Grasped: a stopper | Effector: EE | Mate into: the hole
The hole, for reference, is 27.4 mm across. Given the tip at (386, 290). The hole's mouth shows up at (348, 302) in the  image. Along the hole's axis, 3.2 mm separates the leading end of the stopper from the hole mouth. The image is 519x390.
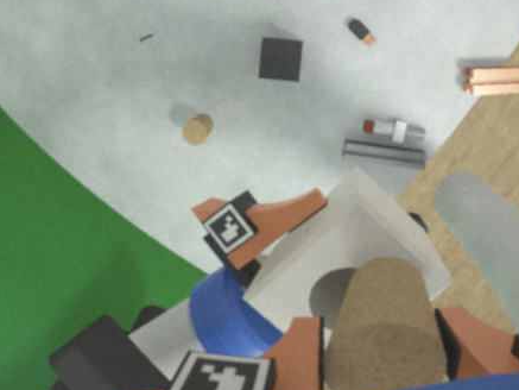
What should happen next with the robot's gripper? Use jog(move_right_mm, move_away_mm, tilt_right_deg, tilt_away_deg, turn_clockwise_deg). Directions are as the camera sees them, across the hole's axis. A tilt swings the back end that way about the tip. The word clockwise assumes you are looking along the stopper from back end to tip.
jog(-12.8, 5.4, 5, 1, 0)
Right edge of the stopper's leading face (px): (425, 288)
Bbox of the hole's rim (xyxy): [309, 267, 389, 333]
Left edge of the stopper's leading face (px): (348, 292)
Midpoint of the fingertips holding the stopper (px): (379, 329)
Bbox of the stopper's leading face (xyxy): [349, 257, 425, 321]
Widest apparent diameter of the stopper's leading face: 76 px
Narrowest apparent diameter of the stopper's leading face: 65 px
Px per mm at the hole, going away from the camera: 2.4
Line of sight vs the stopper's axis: 28 deg
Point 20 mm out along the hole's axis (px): (347, 335)
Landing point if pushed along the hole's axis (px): (386, 286)
